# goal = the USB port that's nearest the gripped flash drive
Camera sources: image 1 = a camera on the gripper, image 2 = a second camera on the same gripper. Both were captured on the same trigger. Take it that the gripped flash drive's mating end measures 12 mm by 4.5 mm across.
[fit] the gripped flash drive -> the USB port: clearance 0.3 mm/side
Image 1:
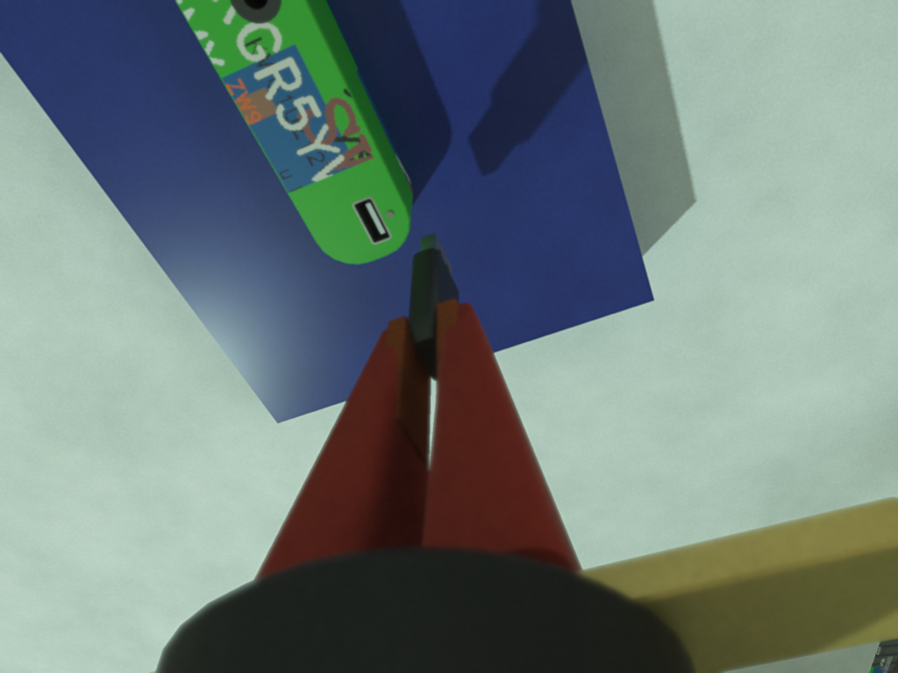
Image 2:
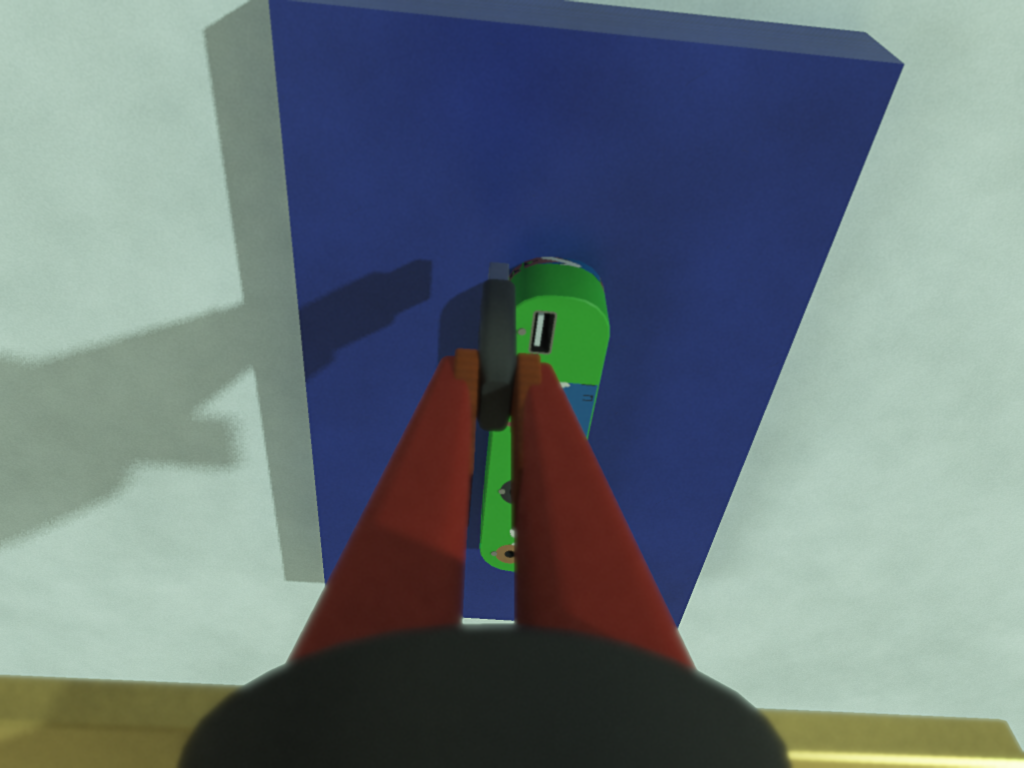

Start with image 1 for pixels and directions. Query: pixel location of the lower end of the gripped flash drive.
[436, 252]

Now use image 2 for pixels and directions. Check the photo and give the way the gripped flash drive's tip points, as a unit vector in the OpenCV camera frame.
[-0.01, -0.61, 0.80]

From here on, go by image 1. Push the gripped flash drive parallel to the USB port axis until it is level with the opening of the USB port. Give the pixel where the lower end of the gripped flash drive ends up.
[436, 249]

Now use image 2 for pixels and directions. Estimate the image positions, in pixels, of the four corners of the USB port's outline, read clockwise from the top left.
[535, 311], [555, 313], [549, 353], [530, 351]

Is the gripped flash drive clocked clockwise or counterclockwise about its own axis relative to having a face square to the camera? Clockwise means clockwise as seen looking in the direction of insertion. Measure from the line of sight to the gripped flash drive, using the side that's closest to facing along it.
Clockwise

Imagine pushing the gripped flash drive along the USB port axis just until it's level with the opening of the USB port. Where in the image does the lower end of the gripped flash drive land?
[497, 280]

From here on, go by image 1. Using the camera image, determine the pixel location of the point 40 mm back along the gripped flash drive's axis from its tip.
[435, 339]

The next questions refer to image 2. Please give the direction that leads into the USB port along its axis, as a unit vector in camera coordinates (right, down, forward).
[0.01, -0.63, 0.77]

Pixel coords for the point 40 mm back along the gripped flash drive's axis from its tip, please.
[495, 384]

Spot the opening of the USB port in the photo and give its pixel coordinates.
[542, 332]

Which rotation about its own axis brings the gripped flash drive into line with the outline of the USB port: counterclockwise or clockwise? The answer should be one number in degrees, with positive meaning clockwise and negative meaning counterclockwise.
0

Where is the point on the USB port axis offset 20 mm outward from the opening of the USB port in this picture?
[544, 382]

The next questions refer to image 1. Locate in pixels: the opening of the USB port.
[372, 221]

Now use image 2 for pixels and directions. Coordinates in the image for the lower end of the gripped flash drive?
[497, 284]

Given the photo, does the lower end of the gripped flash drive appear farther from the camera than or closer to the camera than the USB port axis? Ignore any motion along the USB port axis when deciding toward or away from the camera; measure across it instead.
Closer

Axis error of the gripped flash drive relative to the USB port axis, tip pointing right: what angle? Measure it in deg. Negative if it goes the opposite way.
-1

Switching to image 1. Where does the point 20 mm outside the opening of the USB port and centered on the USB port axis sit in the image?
[365, 256]

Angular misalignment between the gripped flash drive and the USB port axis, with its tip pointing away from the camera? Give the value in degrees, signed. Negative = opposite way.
-2

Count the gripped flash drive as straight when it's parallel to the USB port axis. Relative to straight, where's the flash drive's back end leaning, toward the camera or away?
It's leaning away from the camera.
